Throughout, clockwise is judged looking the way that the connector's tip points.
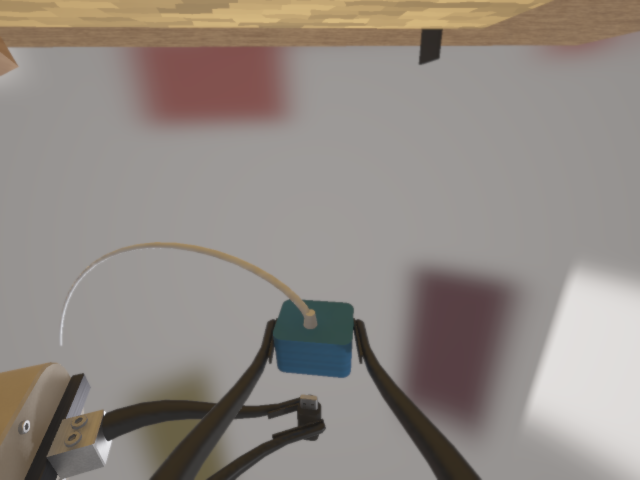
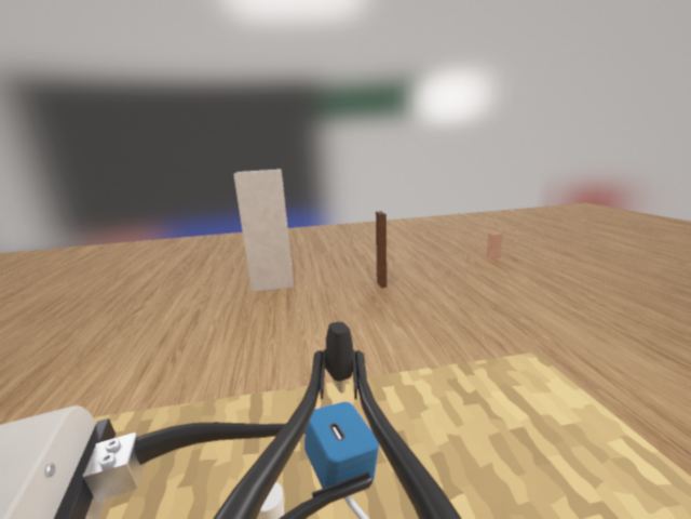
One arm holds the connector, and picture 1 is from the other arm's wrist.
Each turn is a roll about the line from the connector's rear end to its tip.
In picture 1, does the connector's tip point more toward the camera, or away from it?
Toward
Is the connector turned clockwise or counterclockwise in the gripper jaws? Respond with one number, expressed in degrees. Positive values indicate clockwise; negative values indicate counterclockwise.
-26
